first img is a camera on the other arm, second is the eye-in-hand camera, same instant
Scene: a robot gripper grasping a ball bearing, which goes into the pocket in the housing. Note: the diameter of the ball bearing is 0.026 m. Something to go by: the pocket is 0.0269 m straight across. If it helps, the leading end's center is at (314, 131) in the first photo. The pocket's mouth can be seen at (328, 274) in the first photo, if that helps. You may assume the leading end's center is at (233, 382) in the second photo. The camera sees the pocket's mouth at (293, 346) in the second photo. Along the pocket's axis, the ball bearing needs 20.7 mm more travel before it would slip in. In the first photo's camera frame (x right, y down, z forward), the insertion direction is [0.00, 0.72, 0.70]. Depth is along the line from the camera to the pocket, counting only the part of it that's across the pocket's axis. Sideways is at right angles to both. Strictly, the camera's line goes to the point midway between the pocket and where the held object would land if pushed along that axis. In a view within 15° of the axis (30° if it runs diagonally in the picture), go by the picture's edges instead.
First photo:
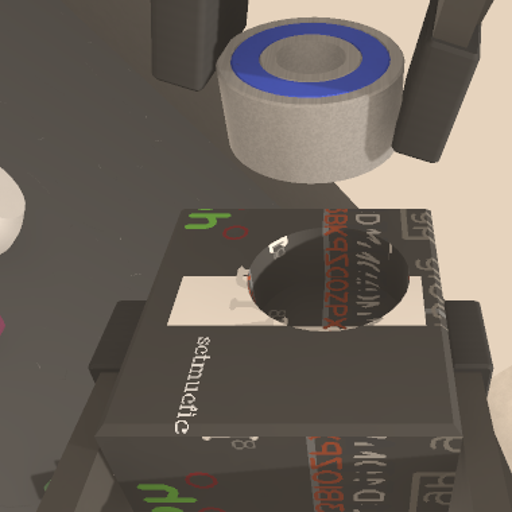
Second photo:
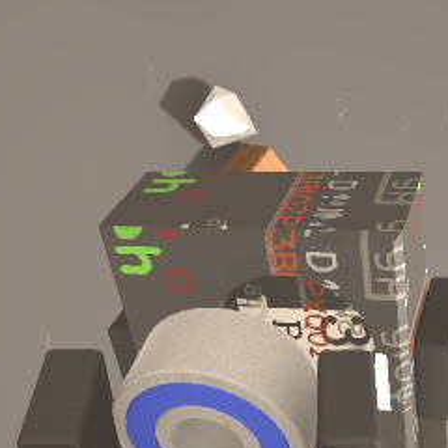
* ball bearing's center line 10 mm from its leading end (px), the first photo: (311, 68)
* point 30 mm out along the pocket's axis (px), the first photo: (319, 97)
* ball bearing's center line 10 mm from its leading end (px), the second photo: (211, 435)
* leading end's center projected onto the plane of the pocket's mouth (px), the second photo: (275, 299)
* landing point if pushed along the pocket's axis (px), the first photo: (321, 241)
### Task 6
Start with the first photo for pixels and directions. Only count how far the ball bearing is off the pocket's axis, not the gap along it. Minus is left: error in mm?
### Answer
-0.9 mm
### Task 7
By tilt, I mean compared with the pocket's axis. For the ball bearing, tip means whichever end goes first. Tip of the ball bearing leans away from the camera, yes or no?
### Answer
Yes
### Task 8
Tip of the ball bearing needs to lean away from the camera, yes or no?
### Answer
No
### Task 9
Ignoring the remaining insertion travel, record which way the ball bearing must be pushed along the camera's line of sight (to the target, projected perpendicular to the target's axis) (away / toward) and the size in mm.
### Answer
Toward, 9.1 mm
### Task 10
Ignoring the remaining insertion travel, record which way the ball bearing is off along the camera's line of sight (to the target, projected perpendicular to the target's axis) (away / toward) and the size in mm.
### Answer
Away, 9.1 mm
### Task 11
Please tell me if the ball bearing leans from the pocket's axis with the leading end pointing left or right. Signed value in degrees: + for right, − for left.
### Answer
0
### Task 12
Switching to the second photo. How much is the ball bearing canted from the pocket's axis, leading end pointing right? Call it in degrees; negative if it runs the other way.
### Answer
-3
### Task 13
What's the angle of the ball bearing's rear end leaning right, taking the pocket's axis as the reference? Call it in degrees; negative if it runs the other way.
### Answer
3
